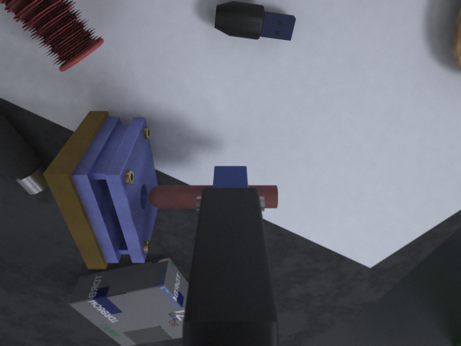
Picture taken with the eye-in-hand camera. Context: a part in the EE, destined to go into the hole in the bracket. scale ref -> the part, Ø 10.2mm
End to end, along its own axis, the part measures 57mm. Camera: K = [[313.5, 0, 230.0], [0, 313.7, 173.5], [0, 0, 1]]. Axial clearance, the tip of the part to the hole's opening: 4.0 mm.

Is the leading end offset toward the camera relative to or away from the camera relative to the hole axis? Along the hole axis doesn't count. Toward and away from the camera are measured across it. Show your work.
Leading end at (149,196), hole at (143,196)
Gap along the axis ≈ 4.0 mm
Pushed straight in, it lands at (140,196)
Its miss has a component of 3.9 px toward the camera
Scale that way ≈ 0.61 px/mm
Offset = 3.9 / 0.61 = 6.4 mm
Answer: toward
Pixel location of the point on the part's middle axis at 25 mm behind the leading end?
(205,196)
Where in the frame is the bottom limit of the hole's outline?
(143,209)
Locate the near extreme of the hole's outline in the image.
(140,196)
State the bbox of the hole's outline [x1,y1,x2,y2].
[140, 184, 147, 209]
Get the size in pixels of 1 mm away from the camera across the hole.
0.6
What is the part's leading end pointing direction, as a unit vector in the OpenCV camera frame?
[-1.00, 0.00, 0.00]
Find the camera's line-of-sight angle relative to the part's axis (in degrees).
75
